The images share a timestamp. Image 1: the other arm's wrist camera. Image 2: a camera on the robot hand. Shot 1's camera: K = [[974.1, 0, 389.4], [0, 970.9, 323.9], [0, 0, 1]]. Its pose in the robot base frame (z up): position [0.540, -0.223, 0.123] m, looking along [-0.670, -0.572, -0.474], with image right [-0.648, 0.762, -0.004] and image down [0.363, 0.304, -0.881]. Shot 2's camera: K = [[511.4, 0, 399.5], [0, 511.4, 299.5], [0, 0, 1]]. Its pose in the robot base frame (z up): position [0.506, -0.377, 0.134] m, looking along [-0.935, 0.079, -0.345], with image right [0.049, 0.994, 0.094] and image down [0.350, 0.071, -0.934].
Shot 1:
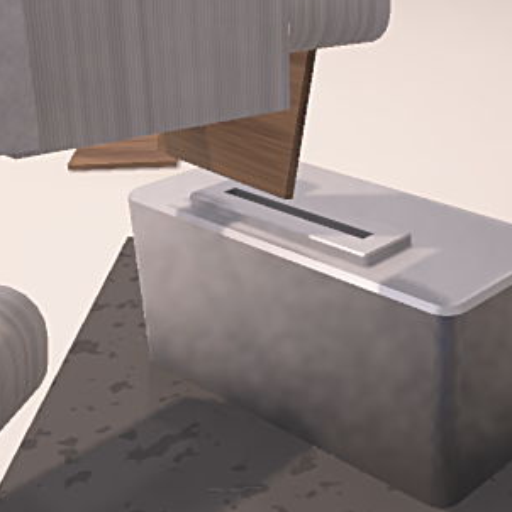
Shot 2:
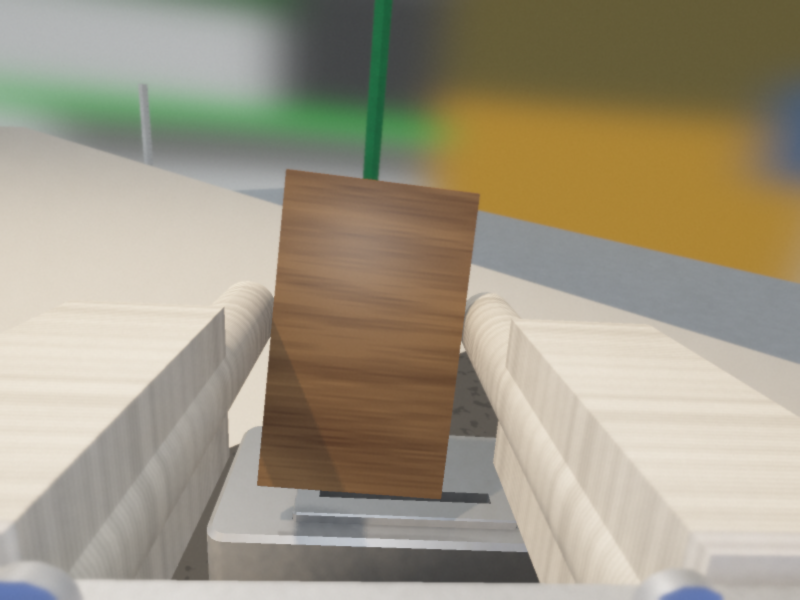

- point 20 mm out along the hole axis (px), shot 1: (289, 119)
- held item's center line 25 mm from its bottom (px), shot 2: (362, 380)
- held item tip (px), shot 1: (221, 174)
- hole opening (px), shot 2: (405, 495)
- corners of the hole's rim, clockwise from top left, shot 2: (320, 486), (488, 493), (491, 503), (319, 496)
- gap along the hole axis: 7.4 mm
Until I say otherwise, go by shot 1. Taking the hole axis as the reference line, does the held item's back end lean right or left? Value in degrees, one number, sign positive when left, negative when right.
-12
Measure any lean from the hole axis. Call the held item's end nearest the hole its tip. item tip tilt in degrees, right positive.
-12
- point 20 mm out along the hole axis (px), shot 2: (414, 425)
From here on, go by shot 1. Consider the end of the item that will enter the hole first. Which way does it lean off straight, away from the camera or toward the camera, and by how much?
Toward the camera, 8°
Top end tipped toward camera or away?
away
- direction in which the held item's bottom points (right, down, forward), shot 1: [-0.19, 0.93, 0.31]
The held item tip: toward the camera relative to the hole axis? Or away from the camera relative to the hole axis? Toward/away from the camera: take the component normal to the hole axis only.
away
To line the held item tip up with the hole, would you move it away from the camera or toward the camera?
toward
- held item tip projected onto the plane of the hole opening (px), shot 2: (348, 517)
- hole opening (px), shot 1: (294, 211)
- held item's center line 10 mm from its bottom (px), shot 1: (227, 126)
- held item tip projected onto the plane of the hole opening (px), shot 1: (224, 207)
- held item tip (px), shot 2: (350, 490)
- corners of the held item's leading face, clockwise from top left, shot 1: (156, 151), (165, 151), (292, 199), (284, 199)
